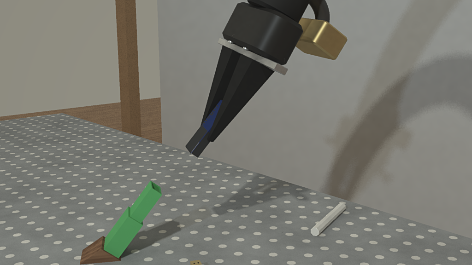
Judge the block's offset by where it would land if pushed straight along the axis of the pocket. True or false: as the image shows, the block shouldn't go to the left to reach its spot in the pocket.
False

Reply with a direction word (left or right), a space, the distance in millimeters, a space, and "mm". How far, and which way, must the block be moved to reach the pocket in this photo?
left 6.6 mm

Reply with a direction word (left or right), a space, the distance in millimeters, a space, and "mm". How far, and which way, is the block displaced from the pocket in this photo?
right 6.6 mm
